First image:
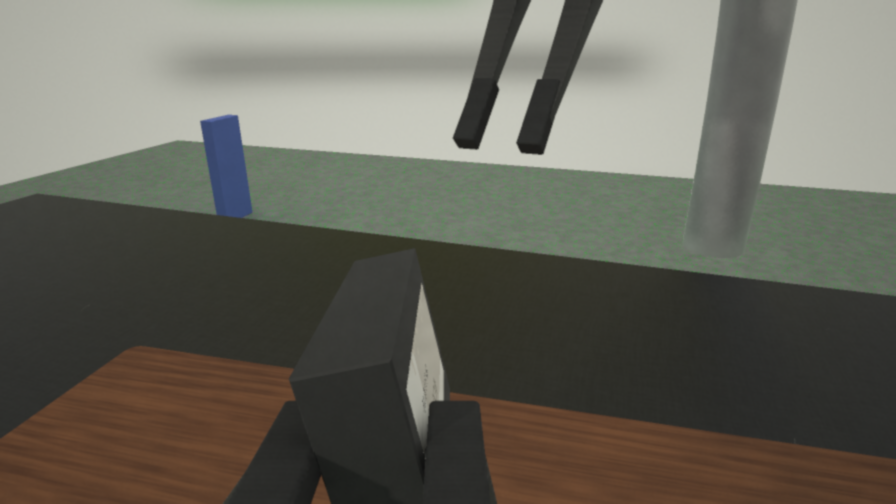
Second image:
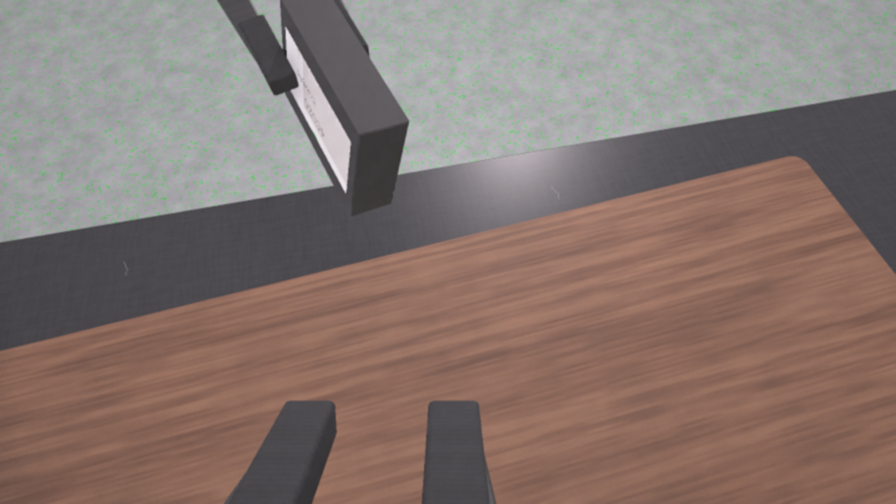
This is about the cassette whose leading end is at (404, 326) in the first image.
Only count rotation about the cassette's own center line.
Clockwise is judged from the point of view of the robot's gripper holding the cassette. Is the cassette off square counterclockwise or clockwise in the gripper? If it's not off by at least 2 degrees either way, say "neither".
counterclockwise
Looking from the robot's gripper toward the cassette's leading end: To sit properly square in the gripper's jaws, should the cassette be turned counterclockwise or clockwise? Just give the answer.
clockwise
